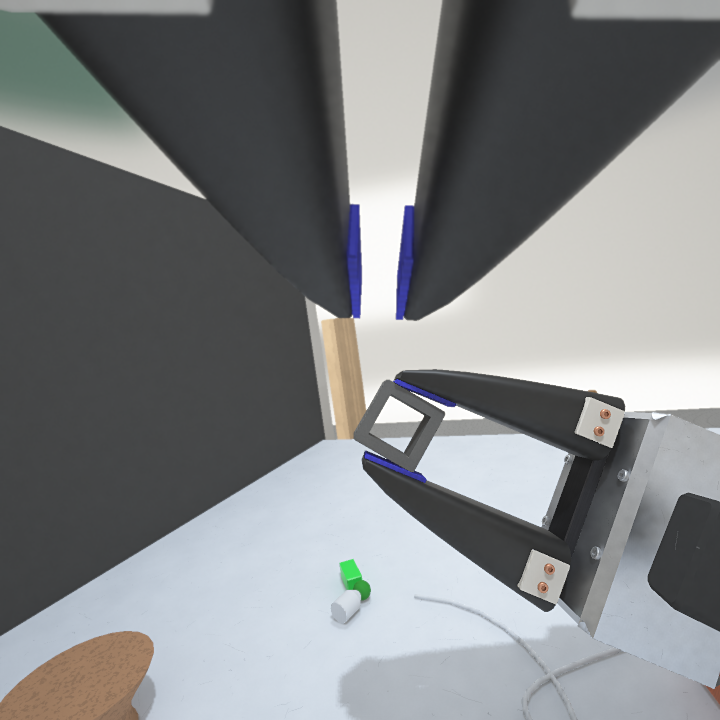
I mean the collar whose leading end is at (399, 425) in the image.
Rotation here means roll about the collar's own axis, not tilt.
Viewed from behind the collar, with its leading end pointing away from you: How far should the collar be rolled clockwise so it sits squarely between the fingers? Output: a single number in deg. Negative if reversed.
7.5
